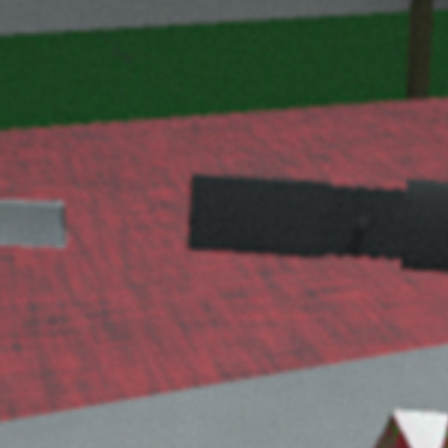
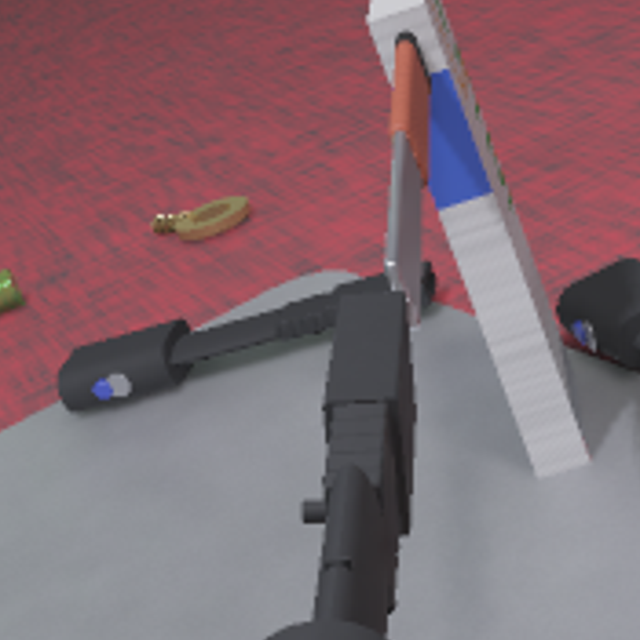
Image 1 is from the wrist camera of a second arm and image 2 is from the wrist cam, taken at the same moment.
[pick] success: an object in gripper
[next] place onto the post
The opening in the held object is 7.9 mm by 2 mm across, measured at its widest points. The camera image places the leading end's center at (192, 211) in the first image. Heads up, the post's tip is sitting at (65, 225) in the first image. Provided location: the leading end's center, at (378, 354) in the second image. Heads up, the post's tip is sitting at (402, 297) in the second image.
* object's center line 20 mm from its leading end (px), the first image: (323, 219)
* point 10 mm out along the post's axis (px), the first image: (128, 227)
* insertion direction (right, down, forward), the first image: [-0.98, -0.05, 0.17]
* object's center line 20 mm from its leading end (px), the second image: (367, 469)
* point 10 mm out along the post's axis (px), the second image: (400, 338)
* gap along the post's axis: 20.2 mm
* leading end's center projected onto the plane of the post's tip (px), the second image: (385, 268)
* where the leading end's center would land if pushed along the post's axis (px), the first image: (63, 206)

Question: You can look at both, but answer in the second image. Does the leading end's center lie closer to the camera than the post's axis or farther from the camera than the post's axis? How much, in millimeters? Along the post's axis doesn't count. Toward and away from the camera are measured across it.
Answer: 2.8 mm closer

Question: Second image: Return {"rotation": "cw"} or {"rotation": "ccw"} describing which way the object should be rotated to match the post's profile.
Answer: {"rotation": "ccw"}

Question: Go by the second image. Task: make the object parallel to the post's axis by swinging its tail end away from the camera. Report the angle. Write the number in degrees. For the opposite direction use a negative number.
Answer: -1

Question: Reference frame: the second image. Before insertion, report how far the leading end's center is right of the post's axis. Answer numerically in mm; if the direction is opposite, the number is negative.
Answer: -1.8

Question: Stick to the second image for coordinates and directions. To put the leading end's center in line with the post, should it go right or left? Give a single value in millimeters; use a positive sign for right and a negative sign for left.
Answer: 1.8

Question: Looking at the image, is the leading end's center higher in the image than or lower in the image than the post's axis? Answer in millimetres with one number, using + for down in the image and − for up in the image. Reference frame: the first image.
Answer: -2.9

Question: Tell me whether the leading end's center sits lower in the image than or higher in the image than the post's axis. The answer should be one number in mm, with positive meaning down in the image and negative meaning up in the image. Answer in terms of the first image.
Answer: -2.9
